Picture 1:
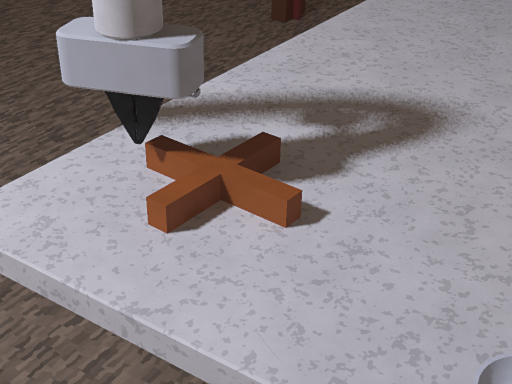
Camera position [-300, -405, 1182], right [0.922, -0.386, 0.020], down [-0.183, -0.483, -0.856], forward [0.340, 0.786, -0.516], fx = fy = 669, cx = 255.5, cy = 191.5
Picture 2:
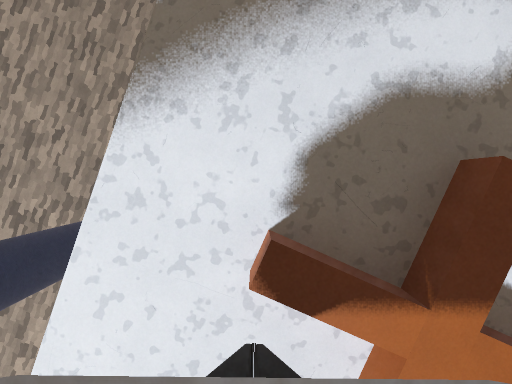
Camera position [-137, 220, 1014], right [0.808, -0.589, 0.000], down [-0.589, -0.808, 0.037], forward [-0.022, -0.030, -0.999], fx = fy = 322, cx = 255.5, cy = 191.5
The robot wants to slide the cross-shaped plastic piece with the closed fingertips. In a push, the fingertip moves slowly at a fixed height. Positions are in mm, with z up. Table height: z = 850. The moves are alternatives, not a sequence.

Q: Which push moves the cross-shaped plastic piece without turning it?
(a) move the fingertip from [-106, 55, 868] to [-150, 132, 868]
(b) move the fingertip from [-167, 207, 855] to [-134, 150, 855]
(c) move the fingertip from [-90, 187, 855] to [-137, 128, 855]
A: (b)

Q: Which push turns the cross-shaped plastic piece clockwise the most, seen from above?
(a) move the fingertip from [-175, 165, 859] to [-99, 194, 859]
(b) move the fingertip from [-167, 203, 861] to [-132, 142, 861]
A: (a)
